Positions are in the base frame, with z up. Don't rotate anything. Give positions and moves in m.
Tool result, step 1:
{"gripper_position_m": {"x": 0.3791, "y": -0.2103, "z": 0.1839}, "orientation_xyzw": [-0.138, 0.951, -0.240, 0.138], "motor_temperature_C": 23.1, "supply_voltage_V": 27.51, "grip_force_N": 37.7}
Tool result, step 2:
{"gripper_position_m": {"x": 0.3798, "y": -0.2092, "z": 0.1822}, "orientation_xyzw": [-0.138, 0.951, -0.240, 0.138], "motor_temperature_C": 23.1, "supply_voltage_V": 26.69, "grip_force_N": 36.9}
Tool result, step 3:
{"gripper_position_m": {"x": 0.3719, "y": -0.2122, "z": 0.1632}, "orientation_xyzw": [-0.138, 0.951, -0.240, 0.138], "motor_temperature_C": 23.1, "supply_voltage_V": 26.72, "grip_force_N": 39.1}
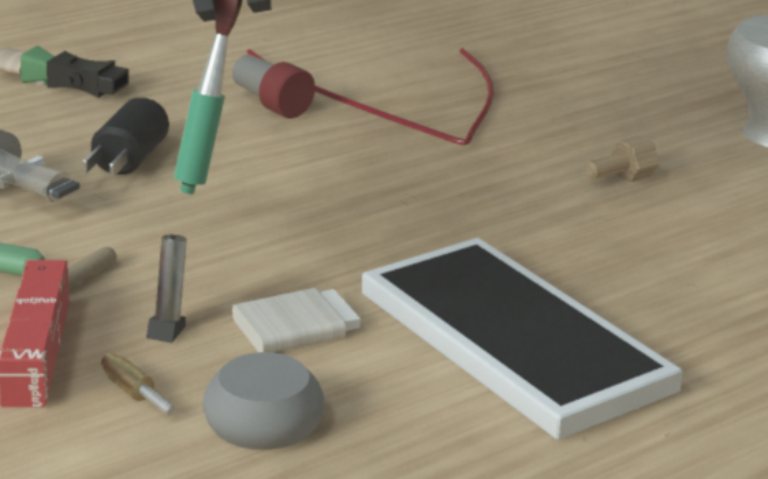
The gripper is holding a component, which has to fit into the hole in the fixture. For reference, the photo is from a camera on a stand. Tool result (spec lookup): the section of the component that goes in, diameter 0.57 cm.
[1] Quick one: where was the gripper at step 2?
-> {"x": 0.3798, "y": -0.2092, "z": 0.1822}
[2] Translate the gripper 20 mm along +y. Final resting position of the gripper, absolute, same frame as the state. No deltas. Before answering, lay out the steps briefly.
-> Now at {"x": 0.3719, "y": -0.2122, "z": 0.1632}
Move by {"x": 0.0000, "y": 0.0200, "z": 0.0000}
x: 0.3719 + 0.0000 = 0.3719
y: -0.2122 + 0.0200 = -0.1922
z: 0.1632 + 0.0000 = 0.1632
Final answer: {"x": 0.3719, "y": -0.1922, "z": 0.1632}
